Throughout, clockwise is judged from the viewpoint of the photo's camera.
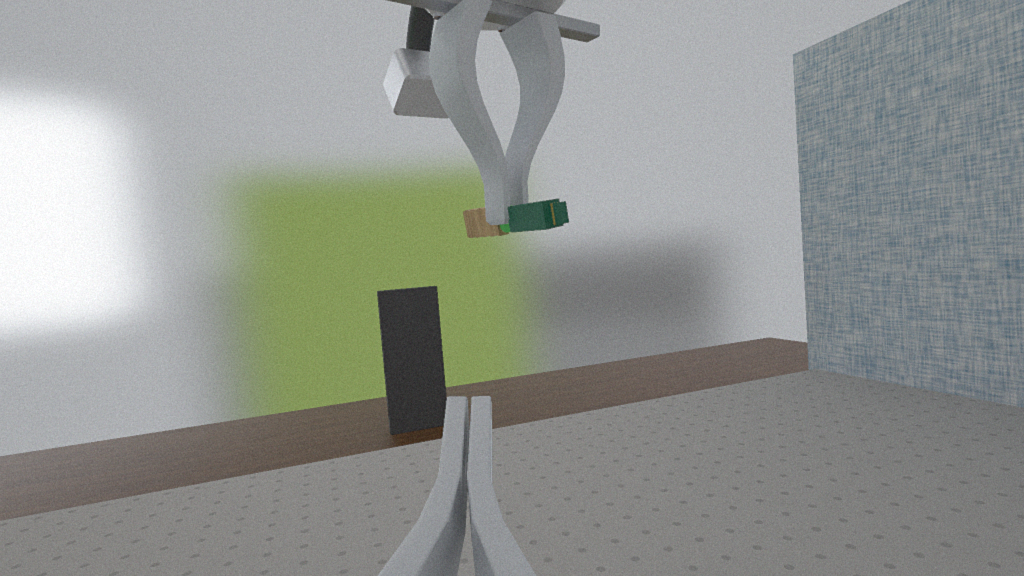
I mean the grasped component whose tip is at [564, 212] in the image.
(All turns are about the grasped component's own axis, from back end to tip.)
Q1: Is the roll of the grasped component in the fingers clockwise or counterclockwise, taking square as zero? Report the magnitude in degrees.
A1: counterclockwise, 9°
